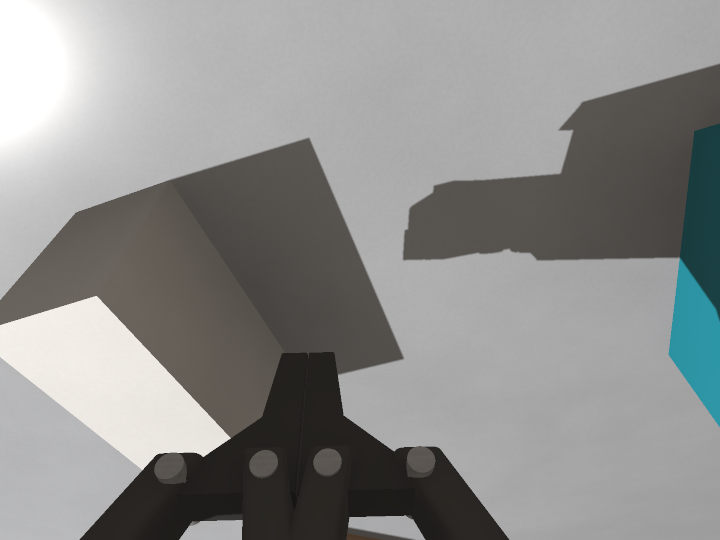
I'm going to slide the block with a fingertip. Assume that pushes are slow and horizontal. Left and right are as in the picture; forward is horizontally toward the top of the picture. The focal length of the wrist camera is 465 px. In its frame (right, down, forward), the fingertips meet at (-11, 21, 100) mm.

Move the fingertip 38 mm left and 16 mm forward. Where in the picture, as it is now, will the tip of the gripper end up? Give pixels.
(105, 317)

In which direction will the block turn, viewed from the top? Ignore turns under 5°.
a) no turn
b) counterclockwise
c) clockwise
b

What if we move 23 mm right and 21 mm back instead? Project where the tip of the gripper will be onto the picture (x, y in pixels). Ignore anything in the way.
(411, 421)

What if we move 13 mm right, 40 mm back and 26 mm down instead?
(364, 383)

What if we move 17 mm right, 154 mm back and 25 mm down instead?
(373, 539)

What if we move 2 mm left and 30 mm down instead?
(308, 277)

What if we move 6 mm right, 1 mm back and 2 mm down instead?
(338, 362)
